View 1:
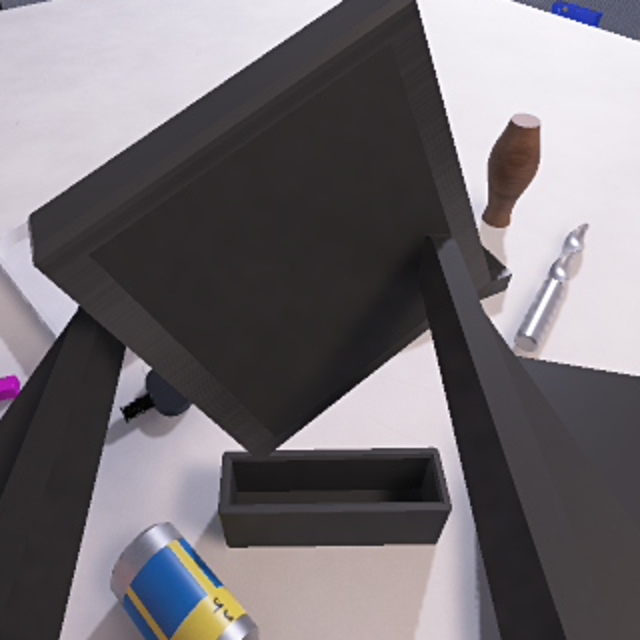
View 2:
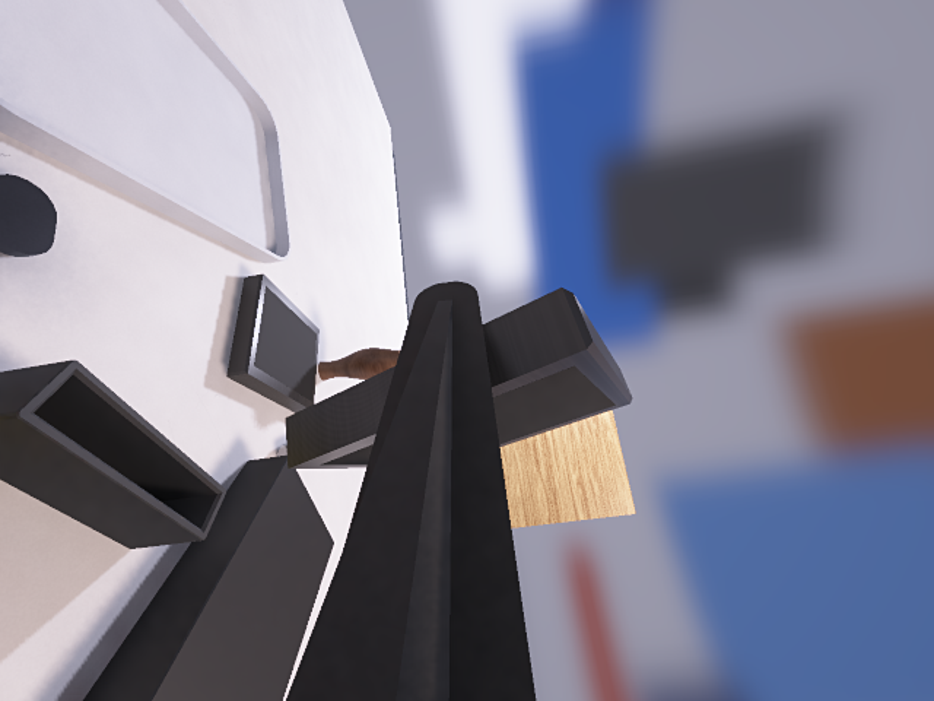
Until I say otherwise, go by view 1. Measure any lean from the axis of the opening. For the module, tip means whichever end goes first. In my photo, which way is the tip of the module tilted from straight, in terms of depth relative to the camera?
Away from the camera

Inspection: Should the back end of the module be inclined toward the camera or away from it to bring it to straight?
The back end should be inclined 8° away from the camera.

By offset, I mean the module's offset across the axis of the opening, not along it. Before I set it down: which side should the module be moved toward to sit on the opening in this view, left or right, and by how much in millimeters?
Left, 5.6 millimeters

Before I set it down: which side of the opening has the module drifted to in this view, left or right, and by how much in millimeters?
Right, 5.6 millimeters

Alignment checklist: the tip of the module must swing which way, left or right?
left

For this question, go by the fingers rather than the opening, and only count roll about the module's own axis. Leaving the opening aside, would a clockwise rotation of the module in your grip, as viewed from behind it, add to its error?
No

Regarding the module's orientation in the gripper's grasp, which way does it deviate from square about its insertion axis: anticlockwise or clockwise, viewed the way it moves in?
Anticlockwise

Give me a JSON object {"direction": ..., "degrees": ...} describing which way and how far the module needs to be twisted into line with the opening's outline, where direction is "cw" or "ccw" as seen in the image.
{"direction": "cw", "degrees": 27}

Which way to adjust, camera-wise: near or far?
Far.
